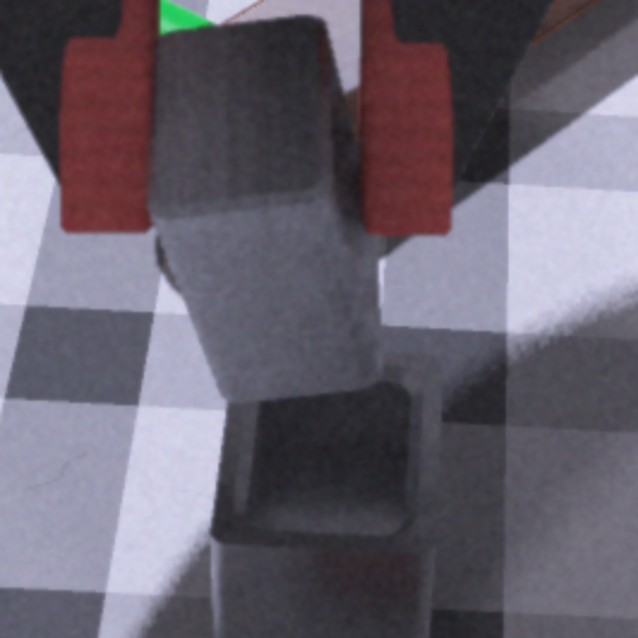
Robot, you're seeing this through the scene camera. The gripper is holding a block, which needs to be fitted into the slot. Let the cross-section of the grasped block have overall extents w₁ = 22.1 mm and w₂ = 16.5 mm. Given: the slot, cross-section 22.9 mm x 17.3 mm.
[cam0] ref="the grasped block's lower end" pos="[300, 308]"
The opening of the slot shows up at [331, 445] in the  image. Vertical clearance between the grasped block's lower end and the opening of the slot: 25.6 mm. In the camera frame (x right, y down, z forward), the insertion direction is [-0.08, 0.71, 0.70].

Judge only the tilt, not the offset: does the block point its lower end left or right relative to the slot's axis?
right
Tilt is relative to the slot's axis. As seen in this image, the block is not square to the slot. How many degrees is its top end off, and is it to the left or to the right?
10 degrees, to the left
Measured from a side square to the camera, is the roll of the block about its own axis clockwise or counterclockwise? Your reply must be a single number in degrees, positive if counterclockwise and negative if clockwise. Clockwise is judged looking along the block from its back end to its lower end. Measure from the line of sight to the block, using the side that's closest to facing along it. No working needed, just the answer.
-13
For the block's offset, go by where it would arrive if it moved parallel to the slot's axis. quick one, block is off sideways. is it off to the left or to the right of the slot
to the left
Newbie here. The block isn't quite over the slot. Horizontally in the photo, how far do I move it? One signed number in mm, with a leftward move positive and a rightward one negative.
-3 mm
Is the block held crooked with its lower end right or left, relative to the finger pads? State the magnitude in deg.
right, 10 degrees
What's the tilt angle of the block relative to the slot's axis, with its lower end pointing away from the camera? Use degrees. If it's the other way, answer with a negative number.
11
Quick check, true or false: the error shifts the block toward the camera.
True
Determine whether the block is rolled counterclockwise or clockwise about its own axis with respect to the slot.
counterclockwise
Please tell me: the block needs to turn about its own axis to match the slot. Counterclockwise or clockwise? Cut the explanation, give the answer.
clockwise
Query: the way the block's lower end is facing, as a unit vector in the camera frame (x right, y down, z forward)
[0.09, 0.56, 0.83]
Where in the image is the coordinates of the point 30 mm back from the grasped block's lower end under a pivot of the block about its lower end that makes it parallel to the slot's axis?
[302, 76]
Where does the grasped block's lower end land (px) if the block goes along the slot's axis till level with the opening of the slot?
[299, 475]
